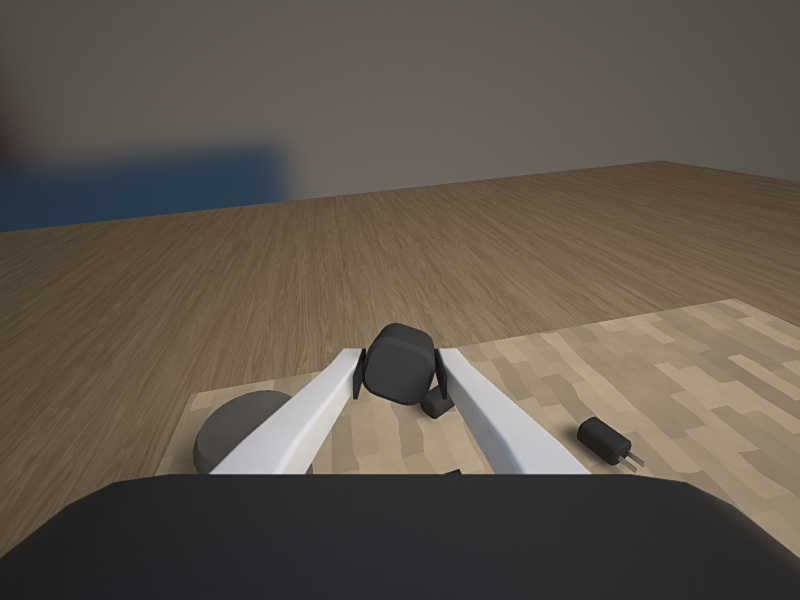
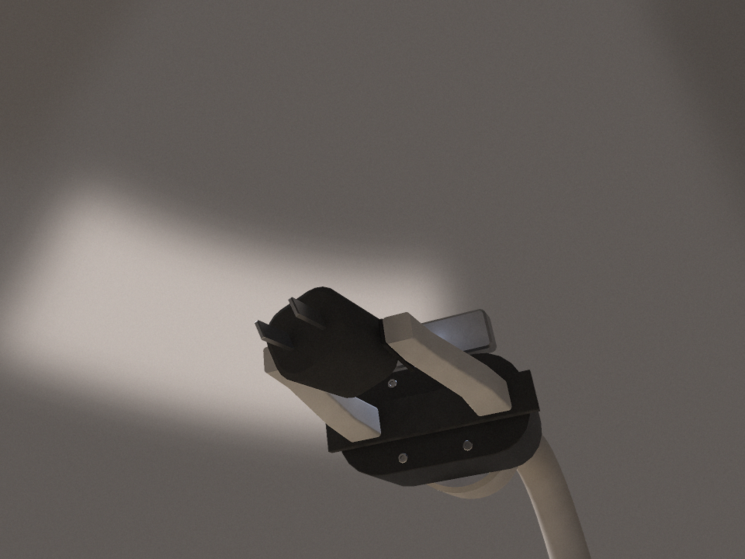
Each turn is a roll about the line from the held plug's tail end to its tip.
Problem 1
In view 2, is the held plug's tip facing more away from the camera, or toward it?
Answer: Toward

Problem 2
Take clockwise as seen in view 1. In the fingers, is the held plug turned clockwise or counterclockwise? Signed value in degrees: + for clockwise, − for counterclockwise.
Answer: +18

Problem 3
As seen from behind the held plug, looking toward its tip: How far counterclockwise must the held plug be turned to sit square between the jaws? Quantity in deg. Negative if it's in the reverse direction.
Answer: +18
